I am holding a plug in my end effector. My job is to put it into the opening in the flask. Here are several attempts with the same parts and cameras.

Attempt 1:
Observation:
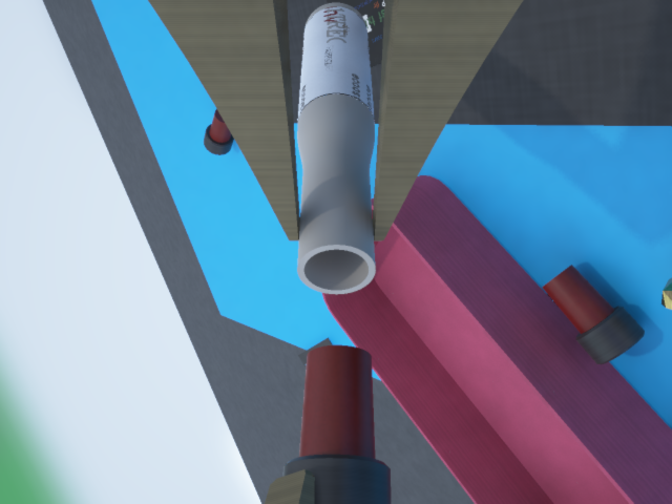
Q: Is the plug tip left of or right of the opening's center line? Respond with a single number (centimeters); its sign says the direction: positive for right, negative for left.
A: 0.07

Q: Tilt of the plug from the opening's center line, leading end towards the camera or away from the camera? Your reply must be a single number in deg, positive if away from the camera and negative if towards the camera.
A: -9.0

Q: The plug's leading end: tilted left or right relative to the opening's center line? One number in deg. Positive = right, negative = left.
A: 1.4
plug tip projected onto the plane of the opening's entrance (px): (338, 274)

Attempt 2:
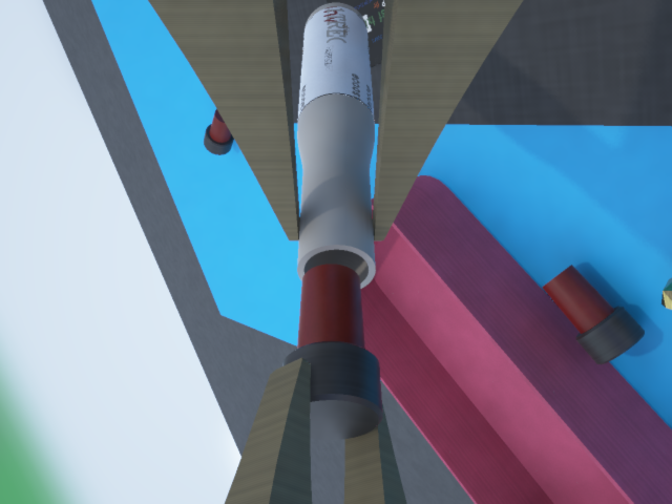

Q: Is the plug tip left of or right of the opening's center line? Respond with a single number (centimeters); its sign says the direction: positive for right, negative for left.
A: -0.15

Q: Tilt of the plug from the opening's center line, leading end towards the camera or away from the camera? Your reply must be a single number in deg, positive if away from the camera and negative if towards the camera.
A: -0.5

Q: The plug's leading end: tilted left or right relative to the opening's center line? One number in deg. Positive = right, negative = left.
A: -0.3
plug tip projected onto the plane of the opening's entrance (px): (331, 273)

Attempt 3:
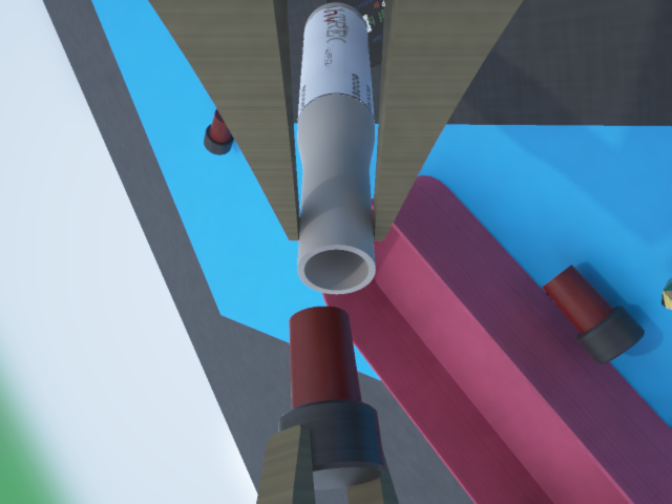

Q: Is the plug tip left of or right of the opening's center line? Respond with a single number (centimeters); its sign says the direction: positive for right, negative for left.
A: -0.47

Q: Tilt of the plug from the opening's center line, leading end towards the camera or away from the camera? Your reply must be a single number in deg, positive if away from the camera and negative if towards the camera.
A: -7.5

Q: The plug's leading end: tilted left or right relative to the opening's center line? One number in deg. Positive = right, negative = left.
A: -5.6
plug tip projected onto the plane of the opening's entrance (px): (320, 278)

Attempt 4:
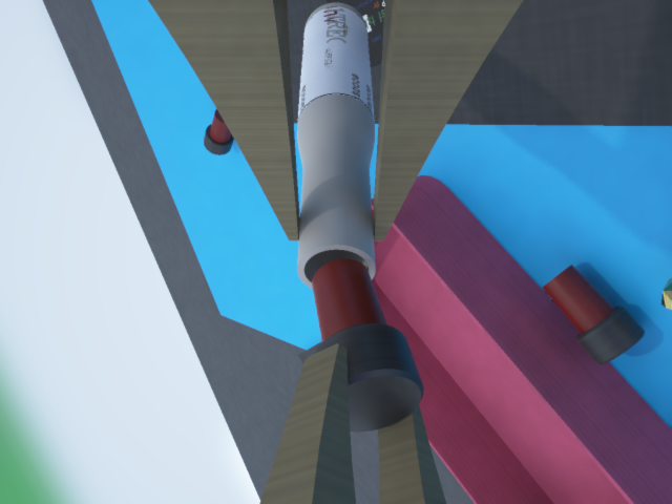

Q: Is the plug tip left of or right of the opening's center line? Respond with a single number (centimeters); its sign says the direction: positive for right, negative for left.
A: 0.12

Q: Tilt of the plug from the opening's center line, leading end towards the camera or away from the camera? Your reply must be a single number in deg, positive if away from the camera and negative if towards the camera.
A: 6.6

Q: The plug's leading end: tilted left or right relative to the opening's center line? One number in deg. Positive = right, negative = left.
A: -10.3
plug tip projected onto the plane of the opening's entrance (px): (340, 273)

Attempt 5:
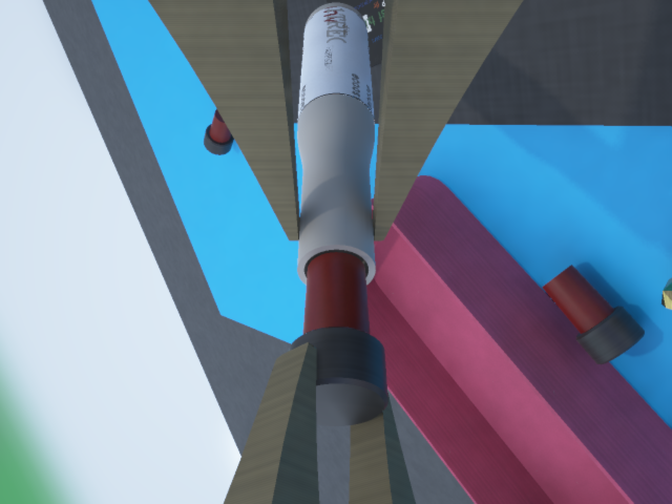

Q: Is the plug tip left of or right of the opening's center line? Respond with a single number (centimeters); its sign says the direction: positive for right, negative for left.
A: 0.00

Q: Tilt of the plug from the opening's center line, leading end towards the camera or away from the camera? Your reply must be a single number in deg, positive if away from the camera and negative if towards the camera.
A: 0.0

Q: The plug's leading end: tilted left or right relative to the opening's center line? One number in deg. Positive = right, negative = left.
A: 0.0
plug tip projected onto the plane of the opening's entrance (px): (336, 270)

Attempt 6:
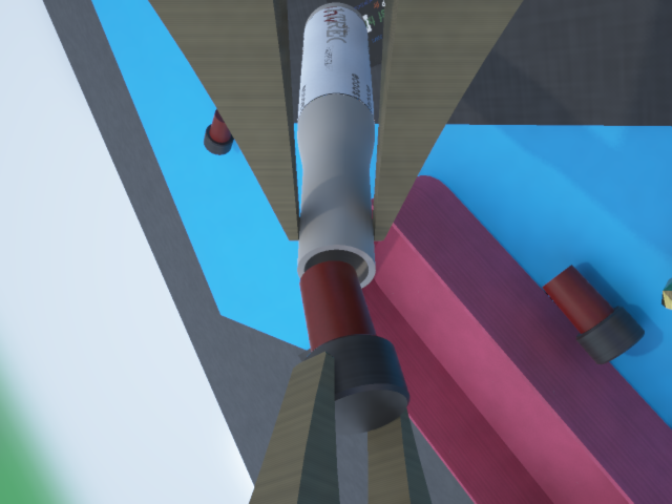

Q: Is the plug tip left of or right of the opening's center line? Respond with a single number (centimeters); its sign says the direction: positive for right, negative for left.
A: -0.24

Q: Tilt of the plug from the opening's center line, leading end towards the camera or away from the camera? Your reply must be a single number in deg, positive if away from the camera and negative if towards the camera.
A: 0.2

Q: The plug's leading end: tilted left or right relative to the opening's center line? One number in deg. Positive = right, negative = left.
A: -11.5
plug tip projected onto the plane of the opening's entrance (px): (328, 273)

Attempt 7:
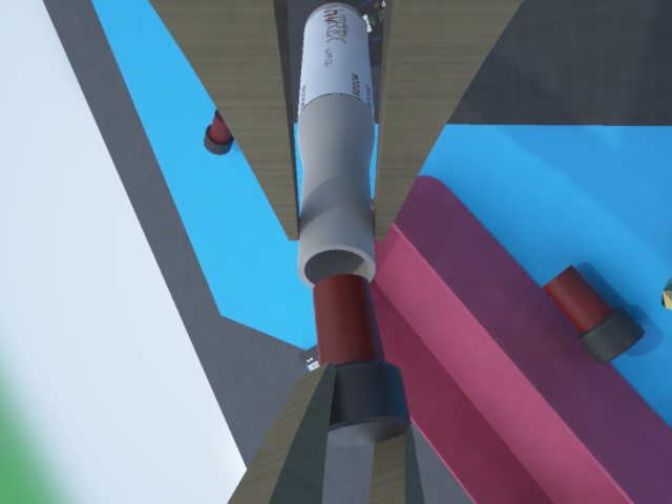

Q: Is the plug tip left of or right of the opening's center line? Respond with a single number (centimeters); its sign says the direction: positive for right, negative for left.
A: 0.13

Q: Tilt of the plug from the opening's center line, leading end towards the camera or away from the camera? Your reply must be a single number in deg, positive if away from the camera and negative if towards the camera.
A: -9.6

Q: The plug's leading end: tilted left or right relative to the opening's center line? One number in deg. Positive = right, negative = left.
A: -7.3
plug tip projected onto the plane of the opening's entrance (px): (340, 278)

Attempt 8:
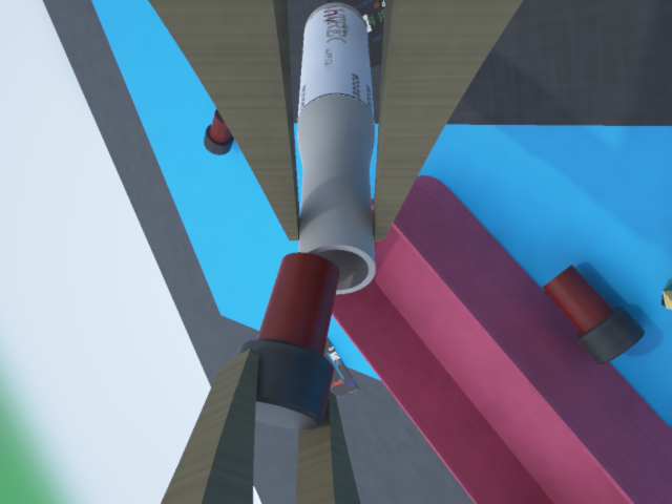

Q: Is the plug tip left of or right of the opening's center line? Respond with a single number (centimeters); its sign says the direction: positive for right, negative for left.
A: -0.73

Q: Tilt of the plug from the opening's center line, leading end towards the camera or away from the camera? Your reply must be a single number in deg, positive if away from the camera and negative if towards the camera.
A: -11.5

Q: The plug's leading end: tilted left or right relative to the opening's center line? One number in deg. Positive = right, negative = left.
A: 11.3
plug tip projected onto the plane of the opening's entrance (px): (310, 261)
